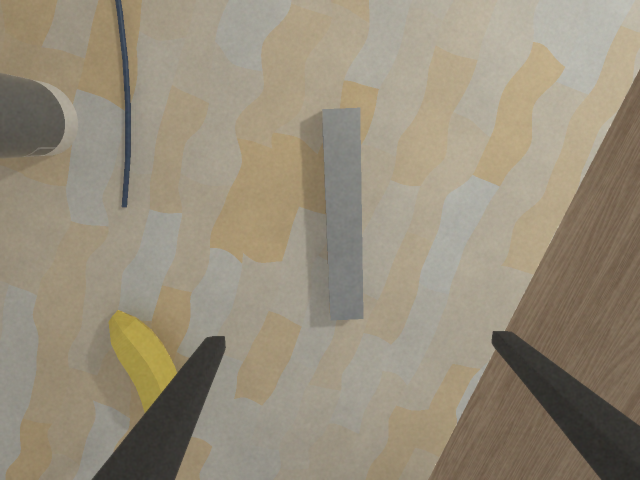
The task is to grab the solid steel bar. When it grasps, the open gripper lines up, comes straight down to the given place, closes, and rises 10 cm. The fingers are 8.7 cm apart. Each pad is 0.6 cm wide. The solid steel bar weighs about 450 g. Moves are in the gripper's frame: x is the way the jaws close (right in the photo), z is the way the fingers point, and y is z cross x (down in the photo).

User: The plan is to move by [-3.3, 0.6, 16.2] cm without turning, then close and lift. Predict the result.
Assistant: A finger hits the solid steel bar on the way in.
